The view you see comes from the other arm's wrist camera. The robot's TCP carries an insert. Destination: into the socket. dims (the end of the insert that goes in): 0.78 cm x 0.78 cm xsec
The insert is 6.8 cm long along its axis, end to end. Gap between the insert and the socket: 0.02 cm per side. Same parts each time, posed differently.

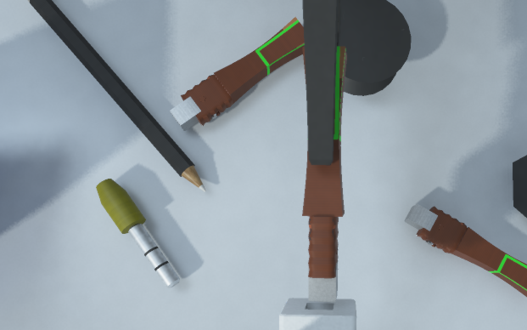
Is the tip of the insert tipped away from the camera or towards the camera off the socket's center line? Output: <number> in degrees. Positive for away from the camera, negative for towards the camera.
2
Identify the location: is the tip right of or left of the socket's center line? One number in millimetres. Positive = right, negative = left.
1
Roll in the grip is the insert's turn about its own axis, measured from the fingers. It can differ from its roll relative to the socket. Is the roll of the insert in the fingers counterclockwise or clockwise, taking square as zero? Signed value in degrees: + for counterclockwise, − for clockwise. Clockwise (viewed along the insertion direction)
-2
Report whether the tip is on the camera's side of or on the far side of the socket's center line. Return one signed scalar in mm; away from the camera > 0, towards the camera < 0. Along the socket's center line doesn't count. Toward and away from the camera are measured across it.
-2
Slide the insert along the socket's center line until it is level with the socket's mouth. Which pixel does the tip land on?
(323, 308)

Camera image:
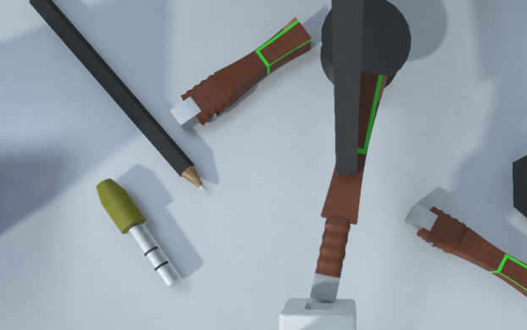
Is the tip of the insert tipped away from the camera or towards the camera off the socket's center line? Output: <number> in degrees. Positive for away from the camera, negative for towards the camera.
-6
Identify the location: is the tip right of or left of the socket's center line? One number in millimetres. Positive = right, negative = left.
1
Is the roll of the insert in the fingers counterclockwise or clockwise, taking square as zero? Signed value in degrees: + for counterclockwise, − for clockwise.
-1
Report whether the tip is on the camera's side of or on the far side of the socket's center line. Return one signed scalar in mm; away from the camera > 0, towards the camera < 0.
4
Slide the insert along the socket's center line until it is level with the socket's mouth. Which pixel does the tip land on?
(323, 302)

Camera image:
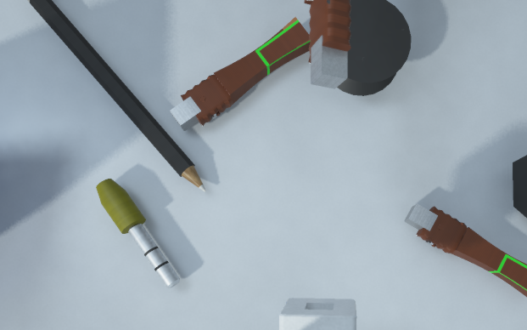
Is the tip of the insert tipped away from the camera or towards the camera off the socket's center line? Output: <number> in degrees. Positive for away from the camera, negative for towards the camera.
-11
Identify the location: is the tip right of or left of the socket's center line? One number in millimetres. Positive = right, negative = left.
2
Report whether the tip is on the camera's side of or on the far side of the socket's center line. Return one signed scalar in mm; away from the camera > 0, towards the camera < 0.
0
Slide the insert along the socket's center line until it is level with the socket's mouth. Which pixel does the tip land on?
(326, 306)

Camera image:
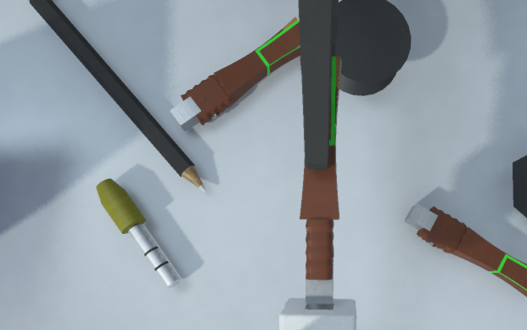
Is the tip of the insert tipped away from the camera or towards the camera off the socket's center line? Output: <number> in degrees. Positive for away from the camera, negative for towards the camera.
0
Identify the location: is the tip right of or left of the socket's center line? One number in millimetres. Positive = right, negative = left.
0
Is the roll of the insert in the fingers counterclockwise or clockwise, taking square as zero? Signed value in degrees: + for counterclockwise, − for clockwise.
0
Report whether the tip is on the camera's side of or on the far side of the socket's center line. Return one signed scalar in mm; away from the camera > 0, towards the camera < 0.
0
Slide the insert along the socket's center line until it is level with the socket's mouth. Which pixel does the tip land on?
(319, 306)

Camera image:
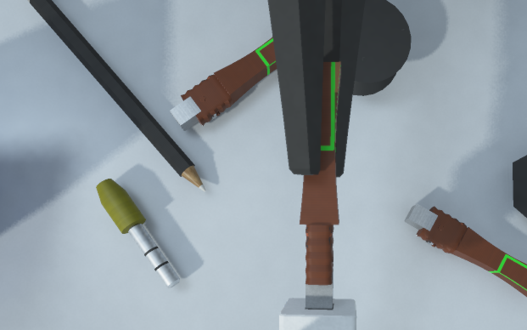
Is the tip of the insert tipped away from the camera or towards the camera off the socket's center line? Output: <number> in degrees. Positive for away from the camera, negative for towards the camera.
0
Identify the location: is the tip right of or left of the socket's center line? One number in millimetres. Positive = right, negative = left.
0
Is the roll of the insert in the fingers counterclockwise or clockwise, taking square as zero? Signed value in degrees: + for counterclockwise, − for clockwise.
19
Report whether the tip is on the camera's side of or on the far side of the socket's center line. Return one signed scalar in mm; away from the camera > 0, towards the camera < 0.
0
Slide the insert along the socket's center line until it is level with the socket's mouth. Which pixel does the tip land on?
(319, 306)

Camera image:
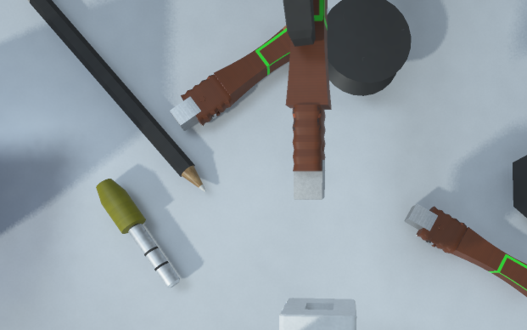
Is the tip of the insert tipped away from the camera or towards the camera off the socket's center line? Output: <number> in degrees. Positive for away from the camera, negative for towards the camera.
3
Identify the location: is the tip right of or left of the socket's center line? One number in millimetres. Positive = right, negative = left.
-3
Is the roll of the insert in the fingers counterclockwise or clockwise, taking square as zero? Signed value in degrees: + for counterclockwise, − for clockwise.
0
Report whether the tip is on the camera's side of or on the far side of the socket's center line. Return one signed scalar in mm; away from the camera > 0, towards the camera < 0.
-5
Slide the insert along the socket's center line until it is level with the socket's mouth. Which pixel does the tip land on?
(309, 310)

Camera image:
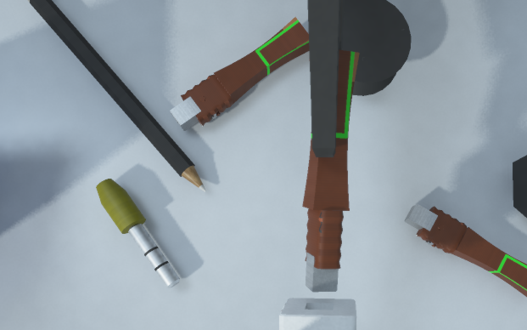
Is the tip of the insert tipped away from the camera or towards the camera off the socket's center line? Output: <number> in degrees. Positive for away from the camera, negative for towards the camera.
2
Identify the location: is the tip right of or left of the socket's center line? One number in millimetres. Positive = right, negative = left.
0
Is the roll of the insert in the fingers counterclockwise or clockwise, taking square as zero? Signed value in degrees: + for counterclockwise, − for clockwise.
21
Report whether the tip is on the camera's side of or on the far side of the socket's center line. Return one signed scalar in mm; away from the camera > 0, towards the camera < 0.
5
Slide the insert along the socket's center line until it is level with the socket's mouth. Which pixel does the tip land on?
(320, 302)
